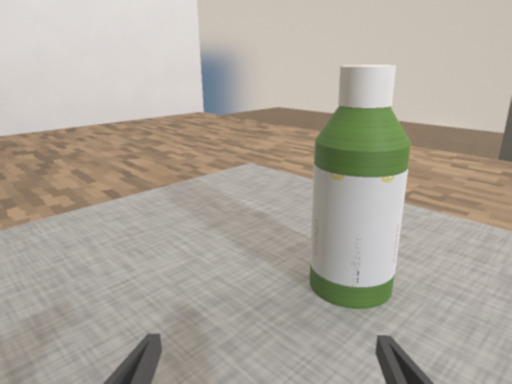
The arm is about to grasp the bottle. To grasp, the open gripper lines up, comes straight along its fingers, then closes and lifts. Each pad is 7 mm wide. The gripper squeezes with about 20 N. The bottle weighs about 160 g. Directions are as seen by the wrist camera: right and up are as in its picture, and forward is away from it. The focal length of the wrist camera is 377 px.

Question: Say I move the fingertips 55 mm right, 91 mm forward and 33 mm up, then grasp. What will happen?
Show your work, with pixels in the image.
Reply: Open fingertips: [304, 215] and [424, 214]
Their height above the table: 56 mm
Way in: clear.
The fingers overlap it by 7 mm from their tips.
They meet a corner or a slope.
That's too steep for friction to hold.
Answer: It slips out as the fingers close.

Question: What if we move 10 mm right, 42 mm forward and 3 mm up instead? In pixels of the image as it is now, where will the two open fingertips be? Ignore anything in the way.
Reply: [211, 296] and [368, 296]

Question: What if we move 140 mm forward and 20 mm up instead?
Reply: [213, 229] and [309, 229]

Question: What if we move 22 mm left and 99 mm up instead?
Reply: [89, 16] and [303, 12]

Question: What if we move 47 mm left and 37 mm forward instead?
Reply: [69, 305] and [229, 306]

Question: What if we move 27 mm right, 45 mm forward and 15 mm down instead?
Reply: [251, 335] and [405, 336]
